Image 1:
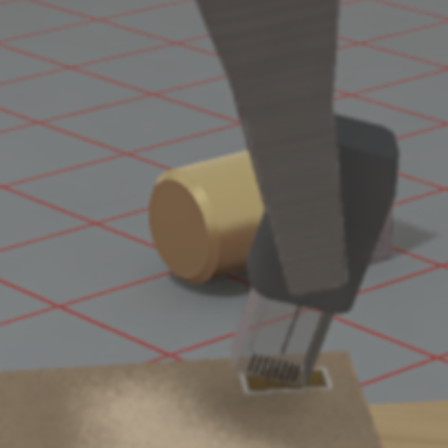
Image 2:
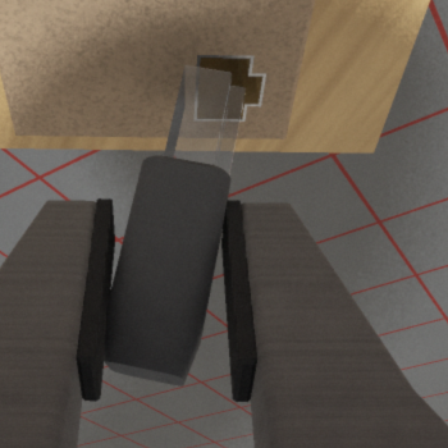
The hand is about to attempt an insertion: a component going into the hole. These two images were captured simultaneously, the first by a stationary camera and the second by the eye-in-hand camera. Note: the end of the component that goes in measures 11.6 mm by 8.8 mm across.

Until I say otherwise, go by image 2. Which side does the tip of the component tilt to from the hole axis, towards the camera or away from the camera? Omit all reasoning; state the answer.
Towards
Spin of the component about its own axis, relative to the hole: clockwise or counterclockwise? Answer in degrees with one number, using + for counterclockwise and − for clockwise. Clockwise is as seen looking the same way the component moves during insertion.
0.0
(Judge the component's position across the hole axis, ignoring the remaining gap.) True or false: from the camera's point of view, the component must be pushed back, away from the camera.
True
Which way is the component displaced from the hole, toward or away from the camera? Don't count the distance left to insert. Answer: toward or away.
toward
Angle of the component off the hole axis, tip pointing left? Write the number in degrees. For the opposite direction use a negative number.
-13.0
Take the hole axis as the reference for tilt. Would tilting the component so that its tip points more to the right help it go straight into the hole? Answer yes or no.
no
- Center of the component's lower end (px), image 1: (267, 368)
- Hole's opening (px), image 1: (285, 380)
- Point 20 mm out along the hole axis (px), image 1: (283, 257)
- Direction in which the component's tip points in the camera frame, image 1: [-0.31, 0.77, 0.56]
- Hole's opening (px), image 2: (222, 89)
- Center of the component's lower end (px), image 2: (207, 89)
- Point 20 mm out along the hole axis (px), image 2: (228, 190)
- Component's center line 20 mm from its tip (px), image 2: (180, 215)
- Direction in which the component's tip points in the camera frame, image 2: [0.20, -0.92, 0.34]
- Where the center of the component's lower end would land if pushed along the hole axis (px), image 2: (206, 74)
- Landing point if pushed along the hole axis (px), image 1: (268, 388)
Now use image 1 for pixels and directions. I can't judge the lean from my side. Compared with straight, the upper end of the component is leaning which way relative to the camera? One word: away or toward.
toward
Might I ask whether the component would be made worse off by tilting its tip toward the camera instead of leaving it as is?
No
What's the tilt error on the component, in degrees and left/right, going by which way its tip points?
18.7° left
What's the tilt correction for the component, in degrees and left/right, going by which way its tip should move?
18.7° right
